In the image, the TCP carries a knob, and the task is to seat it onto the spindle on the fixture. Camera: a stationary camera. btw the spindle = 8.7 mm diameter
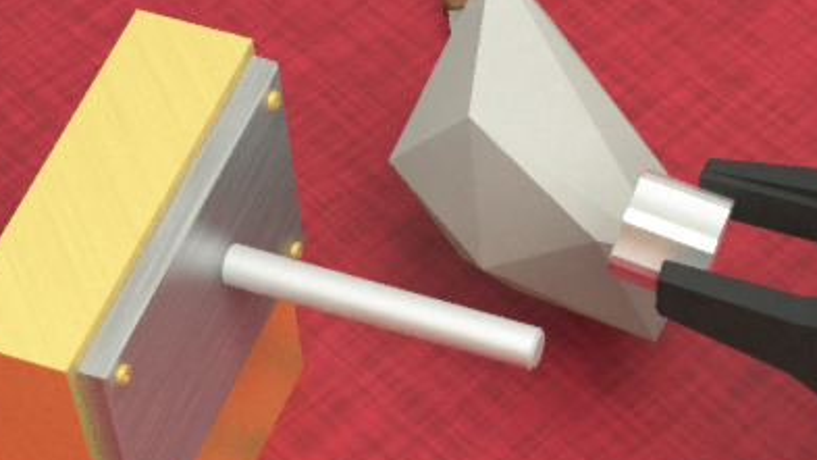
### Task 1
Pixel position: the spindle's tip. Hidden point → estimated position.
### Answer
[538, 350]

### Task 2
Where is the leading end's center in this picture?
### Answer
[626, 220]

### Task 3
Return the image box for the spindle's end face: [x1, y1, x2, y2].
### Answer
[532, 333, 544, 367]

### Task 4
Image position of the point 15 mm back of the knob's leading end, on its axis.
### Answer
[697, 246]

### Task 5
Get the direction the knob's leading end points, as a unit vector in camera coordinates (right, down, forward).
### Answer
[-0.93, -0.35, 0.07]

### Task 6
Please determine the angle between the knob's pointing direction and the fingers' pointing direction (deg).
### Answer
9°

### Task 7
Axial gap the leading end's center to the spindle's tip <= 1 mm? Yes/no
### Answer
No

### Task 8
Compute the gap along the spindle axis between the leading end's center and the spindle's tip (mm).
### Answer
10.7 mm

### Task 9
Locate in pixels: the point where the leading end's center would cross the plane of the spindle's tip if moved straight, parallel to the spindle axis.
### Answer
[575, 206]

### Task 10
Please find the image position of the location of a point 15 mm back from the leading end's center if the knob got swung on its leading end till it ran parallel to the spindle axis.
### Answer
[698, 239]

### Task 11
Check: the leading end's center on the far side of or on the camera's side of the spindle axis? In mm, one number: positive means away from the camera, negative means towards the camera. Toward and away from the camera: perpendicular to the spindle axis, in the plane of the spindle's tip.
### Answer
-2.3

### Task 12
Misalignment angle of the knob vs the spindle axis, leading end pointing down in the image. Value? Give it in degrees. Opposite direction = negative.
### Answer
-5

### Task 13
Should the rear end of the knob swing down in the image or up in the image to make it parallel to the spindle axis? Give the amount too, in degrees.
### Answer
Up, 5°

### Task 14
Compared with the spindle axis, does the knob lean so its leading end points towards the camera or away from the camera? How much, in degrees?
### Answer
Towards, 7°

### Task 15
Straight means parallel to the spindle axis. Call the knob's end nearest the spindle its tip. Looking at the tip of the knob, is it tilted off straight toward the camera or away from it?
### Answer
Toward
